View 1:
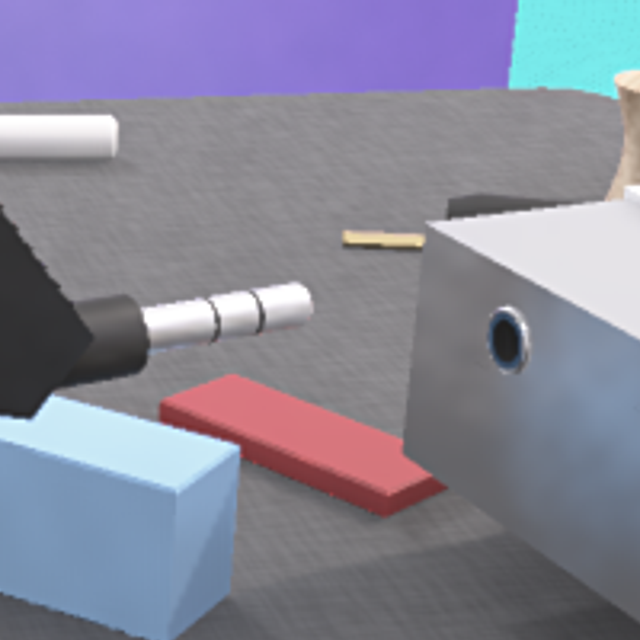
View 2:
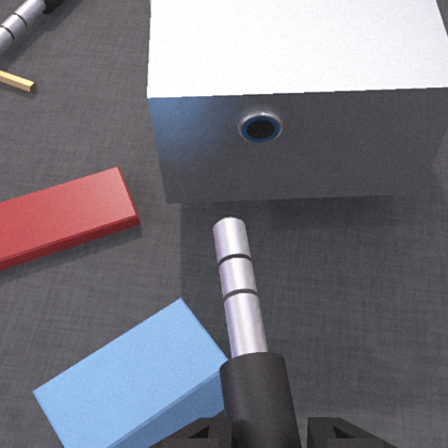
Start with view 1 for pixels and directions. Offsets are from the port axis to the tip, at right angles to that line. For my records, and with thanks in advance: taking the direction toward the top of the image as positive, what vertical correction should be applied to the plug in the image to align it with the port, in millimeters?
-9.5 mm

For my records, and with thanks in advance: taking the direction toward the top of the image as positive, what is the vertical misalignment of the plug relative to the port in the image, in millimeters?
+9.5 mm

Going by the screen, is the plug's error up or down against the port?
The error is up on the screen.

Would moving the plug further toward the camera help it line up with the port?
Yes

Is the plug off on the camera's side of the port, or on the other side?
the other side

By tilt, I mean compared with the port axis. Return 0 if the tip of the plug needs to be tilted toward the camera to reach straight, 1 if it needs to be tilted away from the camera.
0

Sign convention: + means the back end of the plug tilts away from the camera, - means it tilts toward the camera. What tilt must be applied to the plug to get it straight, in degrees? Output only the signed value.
+6

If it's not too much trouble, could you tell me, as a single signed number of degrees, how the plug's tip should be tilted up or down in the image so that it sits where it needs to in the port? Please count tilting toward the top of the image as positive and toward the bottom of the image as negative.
-2°

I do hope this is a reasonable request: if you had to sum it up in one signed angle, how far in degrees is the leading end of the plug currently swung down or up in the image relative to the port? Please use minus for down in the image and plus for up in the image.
+2°
